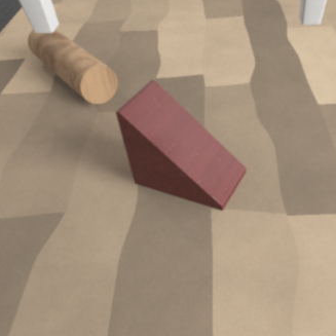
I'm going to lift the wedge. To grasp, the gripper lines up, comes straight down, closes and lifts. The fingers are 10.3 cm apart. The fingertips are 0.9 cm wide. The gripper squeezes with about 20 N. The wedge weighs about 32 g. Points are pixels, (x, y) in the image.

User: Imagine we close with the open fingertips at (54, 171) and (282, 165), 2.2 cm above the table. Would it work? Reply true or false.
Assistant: false
